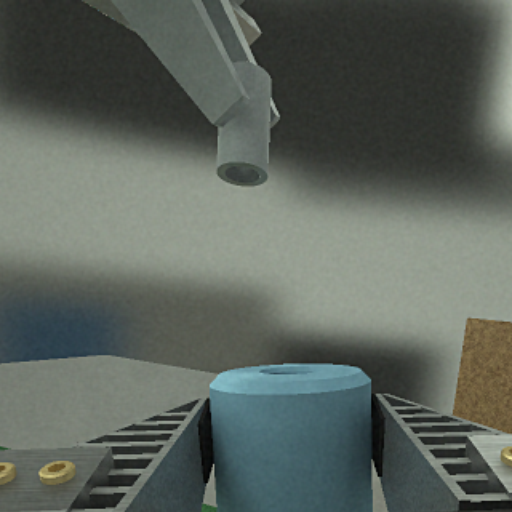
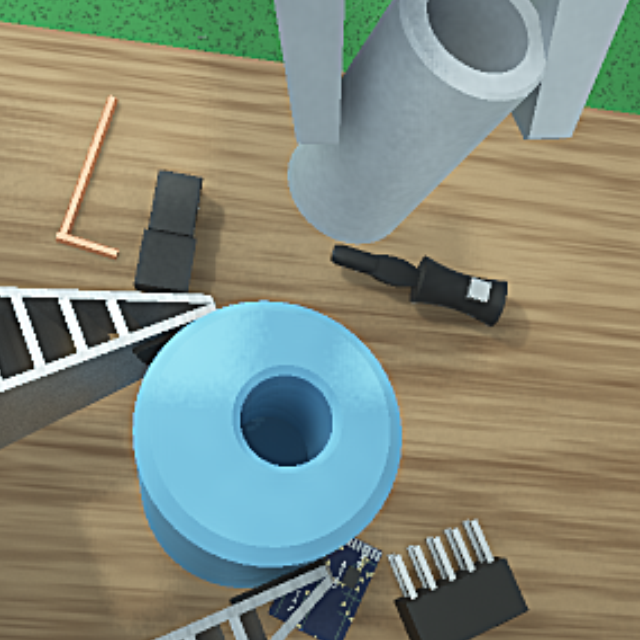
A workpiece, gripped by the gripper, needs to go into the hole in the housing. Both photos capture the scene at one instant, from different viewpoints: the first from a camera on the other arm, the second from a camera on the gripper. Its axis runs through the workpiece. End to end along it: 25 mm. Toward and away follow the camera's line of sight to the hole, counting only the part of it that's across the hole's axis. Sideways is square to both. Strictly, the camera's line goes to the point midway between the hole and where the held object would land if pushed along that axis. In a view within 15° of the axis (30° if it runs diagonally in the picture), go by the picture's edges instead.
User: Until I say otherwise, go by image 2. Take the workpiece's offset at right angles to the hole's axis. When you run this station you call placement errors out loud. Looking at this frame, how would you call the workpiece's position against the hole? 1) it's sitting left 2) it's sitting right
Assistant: 1
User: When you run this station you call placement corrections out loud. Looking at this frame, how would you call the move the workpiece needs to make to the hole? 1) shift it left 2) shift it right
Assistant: 2
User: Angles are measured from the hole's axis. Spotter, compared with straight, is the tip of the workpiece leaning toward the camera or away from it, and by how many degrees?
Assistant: Toward the camera, 5°
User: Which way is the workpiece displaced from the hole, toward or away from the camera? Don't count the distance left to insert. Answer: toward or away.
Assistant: away
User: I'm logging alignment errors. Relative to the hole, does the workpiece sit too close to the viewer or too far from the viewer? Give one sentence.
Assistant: It sits too far from the viewer.
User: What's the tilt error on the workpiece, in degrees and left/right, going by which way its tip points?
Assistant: 11° left
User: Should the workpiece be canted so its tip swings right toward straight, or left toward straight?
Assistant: Right
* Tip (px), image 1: (242, 174)
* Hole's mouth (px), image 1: (291, 370)
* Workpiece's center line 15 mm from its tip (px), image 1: (244, 116)
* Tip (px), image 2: (347, 185)
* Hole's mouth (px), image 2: (287, 418)
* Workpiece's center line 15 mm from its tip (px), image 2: (416, 100)
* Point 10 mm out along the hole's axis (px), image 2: (297, 400)
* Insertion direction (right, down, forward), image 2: [-0.12, 0.33, 0.93]
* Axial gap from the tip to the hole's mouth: 49.1 mm
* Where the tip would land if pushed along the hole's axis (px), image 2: (285, 345)
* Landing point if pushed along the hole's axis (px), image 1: (251, 369)
